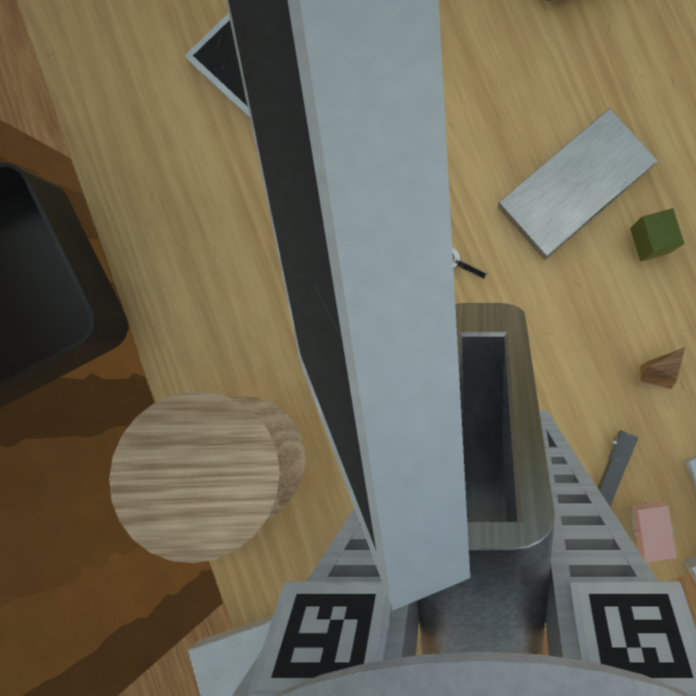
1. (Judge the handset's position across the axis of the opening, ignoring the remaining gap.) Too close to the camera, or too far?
Too close.
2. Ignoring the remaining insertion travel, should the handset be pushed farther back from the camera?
Yes.
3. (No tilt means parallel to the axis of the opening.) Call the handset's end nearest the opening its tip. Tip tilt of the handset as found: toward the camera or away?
As found, the tip is tilted 2.4° toward the camera.
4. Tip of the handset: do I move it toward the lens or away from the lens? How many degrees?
Away from the lens, 2.4°
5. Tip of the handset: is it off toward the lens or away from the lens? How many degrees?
Toward the lens, 2.4°
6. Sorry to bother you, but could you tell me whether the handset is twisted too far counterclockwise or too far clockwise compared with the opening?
Counterclockwise
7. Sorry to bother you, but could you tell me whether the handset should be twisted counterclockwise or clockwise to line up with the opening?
Clockwise
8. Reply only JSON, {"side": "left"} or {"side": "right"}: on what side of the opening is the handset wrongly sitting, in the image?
{"side": "left"}
